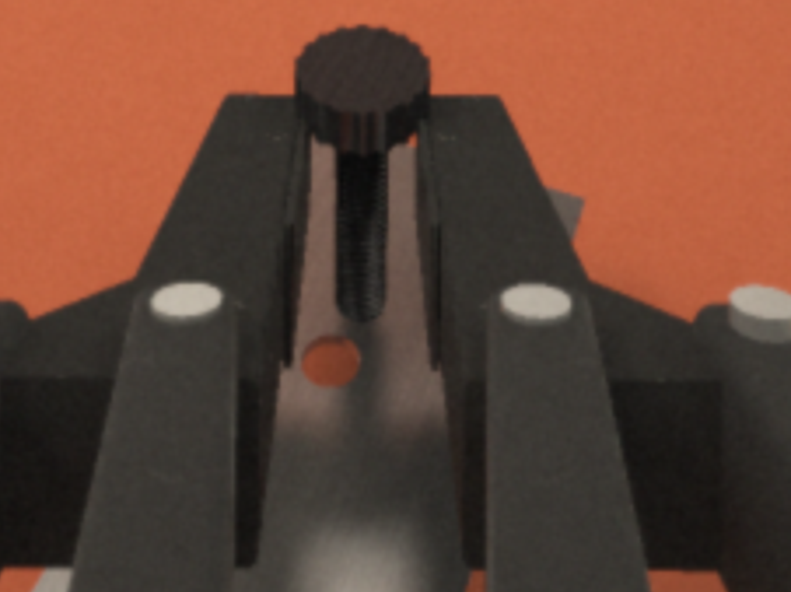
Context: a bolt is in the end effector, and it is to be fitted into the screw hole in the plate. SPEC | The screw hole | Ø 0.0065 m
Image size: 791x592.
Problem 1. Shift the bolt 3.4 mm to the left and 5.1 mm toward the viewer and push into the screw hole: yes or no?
No. Swing the bolt's tail end 3° toward the viewer, pivoting on its lower end. Then make that move, and push it straight in.
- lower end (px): [360, 303]
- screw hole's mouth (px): [330, 360]
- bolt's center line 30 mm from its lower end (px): [362, 89]
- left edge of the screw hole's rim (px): [300, 361]
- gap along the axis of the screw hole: 2.7 mm
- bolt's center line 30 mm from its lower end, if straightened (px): [361, 100]
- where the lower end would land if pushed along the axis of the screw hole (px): [360, 319]
